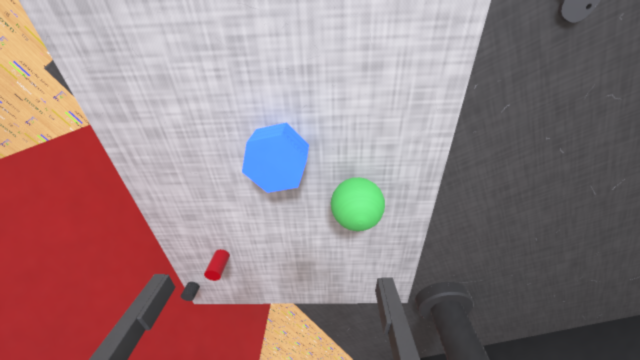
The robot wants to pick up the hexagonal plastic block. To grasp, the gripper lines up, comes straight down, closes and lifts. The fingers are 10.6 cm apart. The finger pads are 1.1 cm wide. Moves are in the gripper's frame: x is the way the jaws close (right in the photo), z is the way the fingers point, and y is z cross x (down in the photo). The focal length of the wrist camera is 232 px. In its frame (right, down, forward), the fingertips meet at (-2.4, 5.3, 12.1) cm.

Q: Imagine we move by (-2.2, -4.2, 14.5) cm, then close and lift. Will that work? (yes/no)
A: no

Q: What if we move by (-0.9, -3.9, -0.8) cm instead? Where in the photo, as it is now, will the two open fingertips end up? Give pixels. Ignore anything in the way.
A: (106, 237) and (368, 240)

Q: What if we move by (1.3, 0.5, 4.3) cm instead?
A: (228, 229) and (383, 231)
